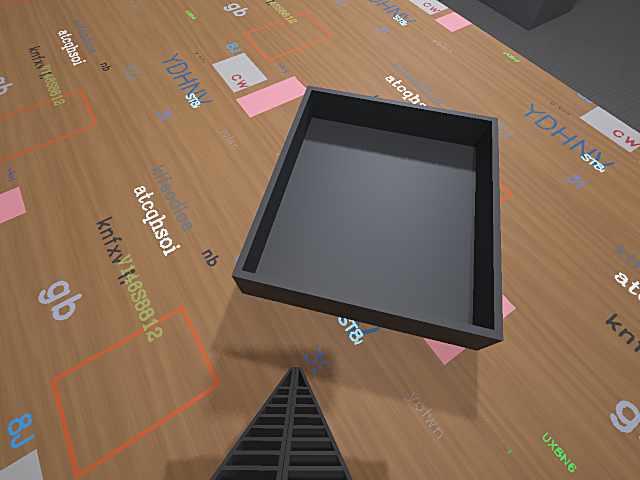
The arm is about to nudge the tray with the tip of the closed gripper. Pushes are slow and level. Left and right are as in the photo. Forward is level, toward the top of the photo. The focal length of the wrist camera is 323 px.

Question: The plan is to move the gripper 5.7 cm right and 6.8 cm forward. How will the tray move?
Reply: It slides, and turns counterclockwise by about 15° (seen from above).

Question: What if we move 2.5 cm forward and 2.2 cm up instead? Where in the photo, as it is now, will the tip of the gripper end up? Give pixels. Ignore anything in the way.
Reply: (295, 314)

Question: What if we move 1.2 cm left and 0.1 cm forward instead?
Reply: (272, 373)
